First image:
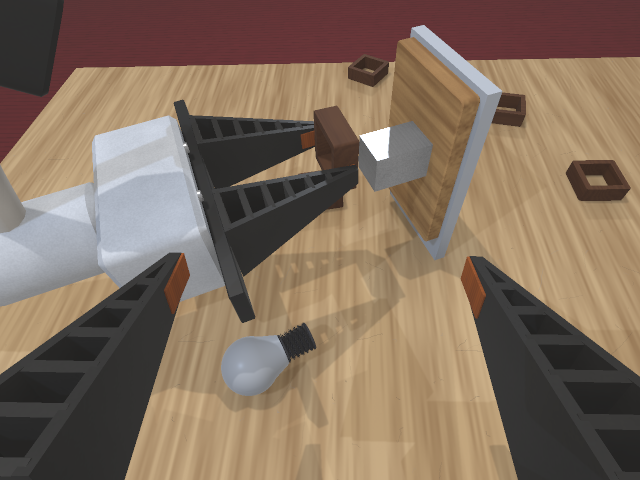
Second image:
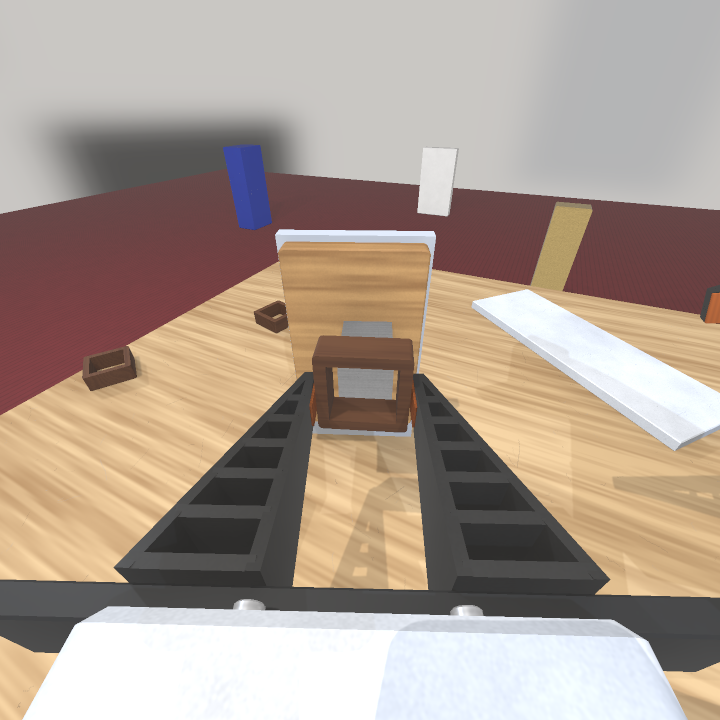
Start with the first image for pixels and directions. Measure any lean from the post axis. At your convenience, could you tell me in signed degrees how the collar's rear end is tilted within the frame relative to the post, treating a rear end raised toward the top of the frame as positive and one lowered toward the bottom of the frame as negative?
+2°
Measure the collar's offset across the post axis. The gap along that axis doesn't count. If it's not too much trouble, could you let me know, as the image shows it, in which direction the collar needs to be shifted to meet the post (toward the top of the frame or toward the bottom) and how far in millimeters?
Toward the bottom of the frame, 11.1 mm
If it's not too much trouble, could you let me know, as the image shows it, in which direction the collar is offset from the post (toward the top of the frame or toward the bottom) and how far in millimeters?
Toward the top of the frame, 11.1 mm
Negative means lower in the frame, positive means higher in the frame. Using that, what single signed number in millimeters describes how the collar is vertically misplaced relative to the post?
+11.1 mm
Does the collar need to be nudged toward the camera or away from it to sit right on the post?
Away from it
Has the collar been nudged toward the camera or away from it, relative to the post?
Toward it
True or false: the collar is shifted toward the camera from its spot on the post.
True
